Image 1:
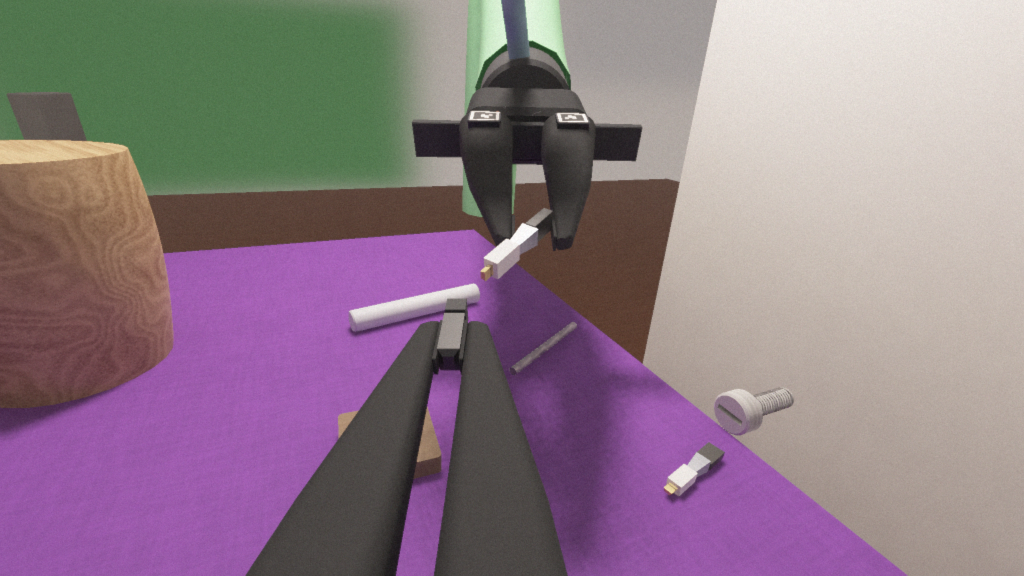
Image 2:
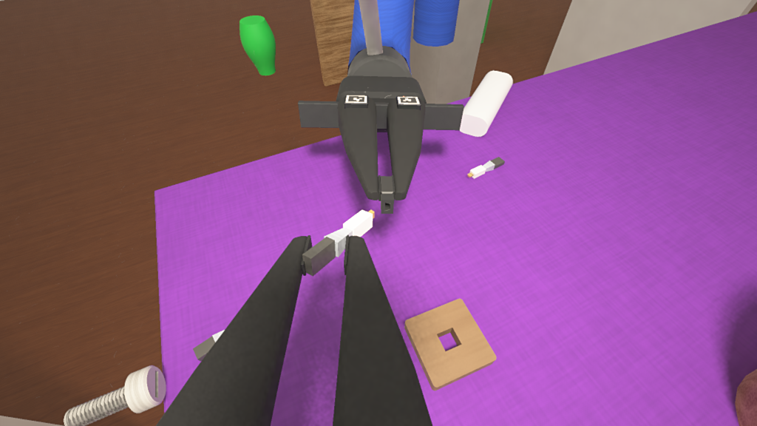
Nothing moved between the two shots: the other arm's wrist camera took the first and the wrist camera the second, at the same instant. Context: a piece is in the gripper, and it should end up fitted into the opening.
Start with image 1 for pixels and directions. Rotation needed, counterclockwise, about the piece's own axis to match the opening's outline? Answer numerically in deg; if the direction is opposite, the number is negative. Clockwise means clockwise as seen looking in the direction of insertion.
-1
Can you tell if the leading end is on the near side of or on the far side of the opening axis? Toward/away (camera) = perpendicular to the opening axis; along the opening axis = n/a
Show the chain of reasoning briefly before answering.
Image 1: leading end at [482, 275], opening at [458, 309]
Image 2: leading end at [372, 213], opening at [387, 206]
Let g be the gap along the axis, d the offset away from image 1's camera, and s the offset to the right in image 1
s ≈ 6.6 mm
In image 1 it looks 12.3 mm out along the axis: 0.64 g - 0.77 d + 0.03 s = 12.3
In image 2 it looks 2.8 mm out along the axis: 0.6 g + 0.8 d + 0.06 s = 2.8
Solving: g = 11.8 mm, d = -5.9 mm
Answer: Near side
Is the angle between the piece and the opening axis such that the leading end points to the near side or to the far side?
Far side
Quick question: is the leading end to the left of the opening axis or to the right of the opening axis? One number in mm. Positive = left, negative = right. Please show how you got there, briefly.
Leading end at [482, 275], opening at [458, 309]
Gap along the axis ≈ 11.9 mm
Pushed straight in, it lands at [480, 297]
Its miss has a component of 20.8 px right
Scale that way ≈ 3.16 px/mm
Offset = 20.8 / 3.16 = 6.6 mm
Answer: -6.6
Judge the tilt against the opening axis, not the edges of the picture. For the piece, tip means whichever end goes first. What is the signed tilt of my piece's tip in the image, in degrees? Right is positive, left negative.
-33°
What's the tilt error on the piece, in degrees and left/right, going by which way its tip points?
33° left
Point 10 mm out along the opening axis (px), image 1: [461, 290]
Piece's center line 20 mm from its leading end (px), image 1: [515, 246]
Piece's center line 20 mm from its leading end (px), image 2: [346, 235]
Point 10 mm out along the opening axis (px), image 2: [388, 219]
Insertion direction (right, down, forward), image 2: [-0.03, -0.62, 0.78]
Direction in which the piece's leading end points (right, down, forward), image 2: [0.54, -0.45, 0.72]
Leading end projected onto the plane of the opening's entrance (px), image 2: [372, 199]
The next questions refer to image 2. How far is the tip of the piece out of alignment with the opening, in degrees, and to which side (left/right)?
34 degrees, right
